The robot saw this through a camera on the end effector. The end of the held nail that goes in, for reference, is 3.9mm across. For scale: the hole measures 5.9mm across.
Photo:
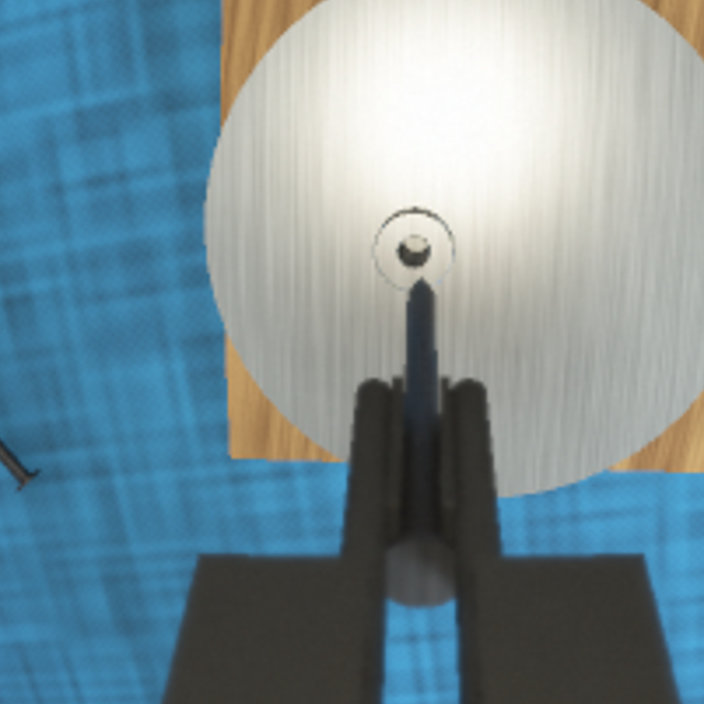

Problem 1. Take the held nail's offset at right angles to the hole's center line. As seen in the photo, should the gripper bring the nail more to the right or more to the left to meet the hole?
It should bring it more to the left.

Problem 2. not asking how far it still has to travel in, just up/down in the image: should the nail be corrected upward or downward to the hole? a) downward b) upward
a

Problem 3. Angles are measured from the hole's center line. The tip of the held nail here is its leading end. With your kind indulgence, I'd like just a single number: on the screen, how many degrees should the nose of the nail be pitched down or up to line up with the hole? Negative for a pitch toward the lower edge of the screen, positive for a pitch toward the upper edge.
-16°
